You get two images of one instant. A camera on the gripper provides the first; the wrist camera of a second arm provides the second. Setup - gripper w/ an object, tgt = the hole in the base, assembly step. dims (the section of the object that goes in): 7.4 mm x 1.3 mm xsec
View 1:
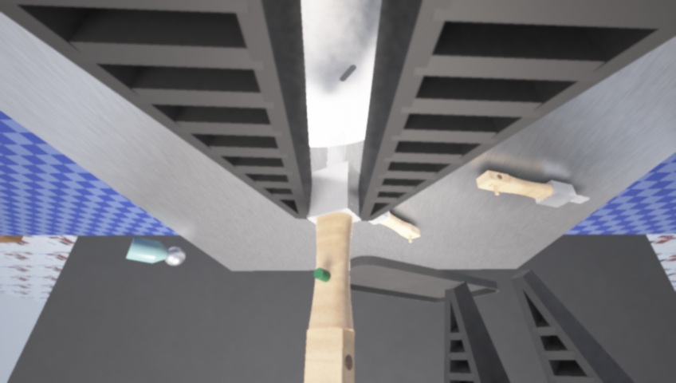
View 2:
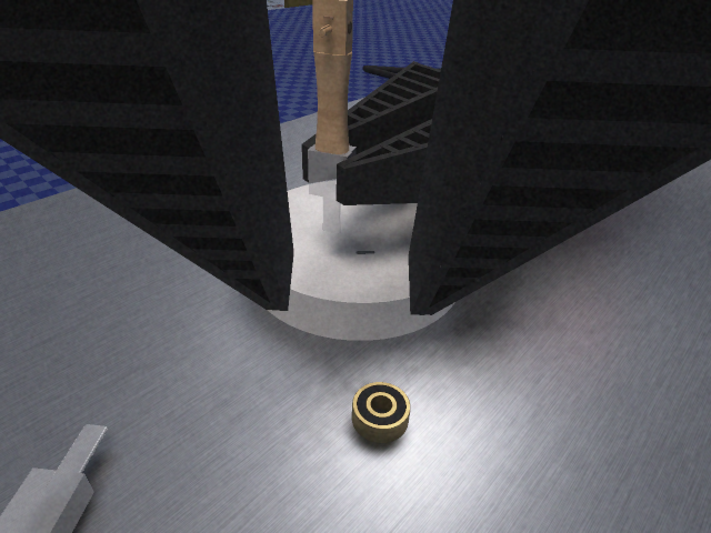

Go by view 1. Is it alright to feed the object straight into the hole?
Not yet. Roll the object 24° anticlockwise, as seen from its tail end. Shift the object 3.4 mm to the right and 16.0 mm nearer to the camera. Then push it straight in.
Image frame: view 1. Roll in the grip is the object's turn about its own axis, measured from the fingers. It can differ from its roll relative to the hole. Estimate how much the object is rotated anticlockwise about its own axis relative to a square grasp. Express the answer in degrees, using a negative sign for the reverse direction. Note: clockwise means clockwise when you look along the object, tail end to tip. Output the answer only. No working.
32
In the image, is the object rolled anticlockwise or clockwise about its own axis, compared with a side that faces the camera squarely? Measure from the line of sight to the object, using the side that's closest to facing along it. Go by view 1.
Anticlockwise
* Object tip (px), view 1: (337, 134)
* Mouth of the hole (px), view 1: (347, 73)
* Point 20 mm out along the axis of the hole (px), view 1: (347, 114)
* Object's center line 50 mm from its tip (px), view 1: (333, 263)
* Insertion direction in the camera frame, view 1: [0.02, -0.86, 0.51]
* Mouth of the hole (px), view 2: (365, 252)
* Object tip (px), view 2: (331, 231)
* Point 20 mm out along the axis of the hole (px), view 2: (367, 212)
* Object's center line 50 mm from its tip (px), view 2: (332, 107)
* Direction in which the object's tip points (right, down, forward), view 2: [-0.03, 0.80, 0.59]
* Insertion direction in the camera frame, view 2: [-0.03, 0.80, 0.59]
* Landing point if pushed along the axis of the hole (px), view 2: (331, 262)
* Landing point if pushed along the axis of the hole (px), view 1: (338, 106)
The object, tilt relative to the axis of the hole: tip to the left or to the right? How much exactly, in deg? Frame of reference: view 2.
0°
